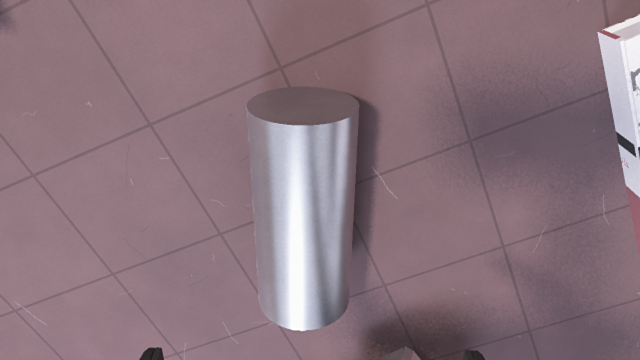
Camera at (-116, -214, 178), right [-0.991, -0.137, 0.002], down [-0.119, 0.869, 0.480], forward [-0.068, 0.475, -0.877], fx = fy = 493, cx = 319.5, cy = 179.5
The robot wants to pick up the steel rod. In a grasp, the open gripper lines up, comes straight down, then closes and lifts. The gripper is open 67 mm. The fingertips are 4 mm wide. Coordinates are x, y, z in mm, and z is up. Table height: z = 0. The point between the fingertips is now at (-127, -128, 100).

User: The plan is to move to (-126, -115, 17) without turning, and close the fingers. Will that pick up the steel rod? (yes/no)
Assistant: yes

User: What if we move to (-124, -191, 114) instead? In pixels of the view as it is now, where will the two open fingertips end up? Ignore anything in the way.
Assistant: (105, 106) and (593, 112)
